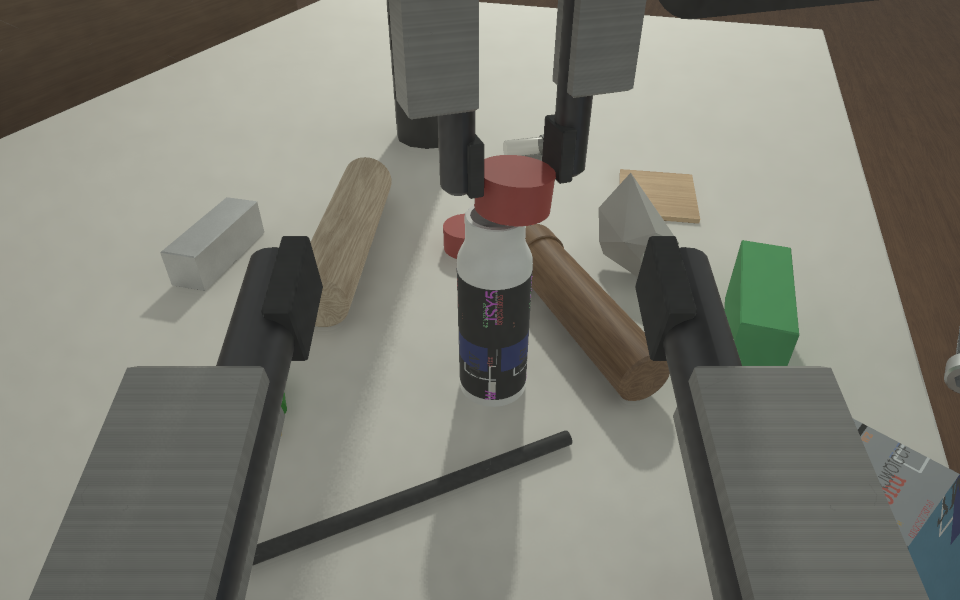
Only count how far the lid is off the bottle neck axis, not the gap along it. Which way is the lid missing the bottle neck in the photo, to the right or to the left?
It's missing it to the right.

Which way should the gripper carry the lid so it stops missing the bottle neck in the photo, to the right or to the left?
It should carry it to the left.

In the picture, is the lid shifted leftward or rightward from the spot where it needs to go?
It's shifted rightward.

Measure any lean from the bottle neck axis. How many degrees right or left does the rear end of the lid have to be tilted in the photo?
4° left.

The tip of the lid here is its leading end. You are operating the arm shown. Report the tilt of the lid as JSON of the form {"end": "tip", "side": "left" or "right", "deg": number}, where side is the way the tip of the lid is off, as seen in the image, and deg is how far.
{"end": "tip", "side": "left", "deg": 4}

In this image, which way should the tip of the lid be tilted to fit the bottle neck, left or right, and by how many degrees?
Right, 4 degrees

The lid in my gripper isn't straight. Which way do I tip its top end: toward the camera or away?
Toward the camera.

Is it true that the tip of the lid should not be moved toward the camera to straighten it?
Yes

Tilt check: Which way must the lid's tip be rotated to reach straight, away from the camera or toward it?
The tip must be rotated 2° away from the camera.
